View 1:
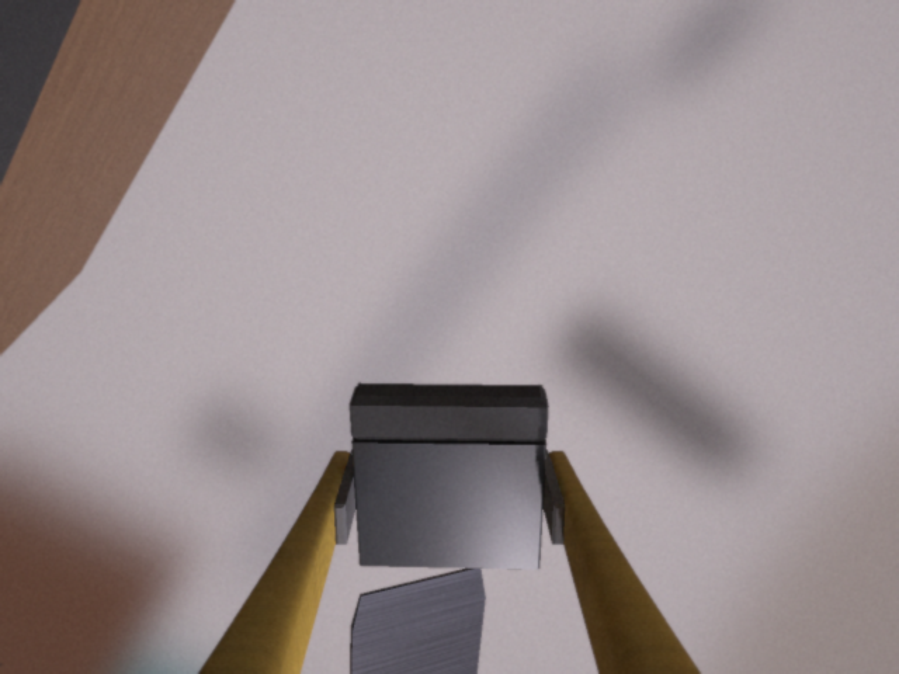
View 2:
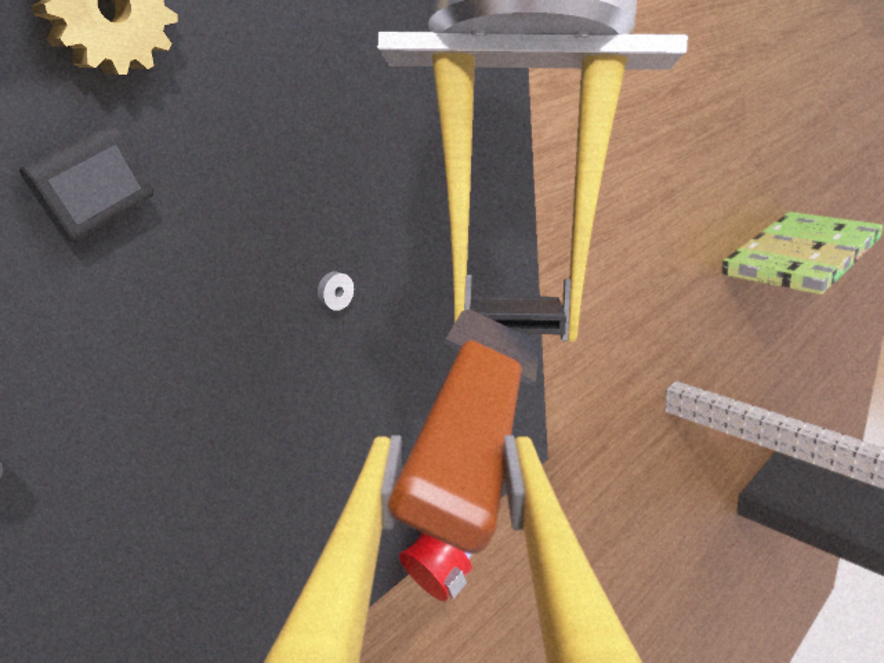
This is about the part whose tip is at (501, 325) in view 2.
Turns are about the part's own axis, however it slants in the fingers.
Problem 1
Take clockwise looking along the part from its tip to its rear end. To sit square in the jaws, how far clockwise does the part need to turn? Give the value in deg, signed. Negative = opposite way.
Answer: +24
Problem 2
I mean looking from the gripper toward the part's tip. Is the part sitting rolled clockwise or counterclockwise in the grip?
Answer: Clockwise
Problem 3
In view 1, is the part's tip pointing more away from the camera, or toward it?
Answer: Toward
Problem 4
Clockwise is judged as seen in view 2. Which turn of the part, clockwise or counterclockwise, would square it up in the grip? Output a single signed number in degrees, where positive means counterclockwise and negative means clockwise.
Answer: +24
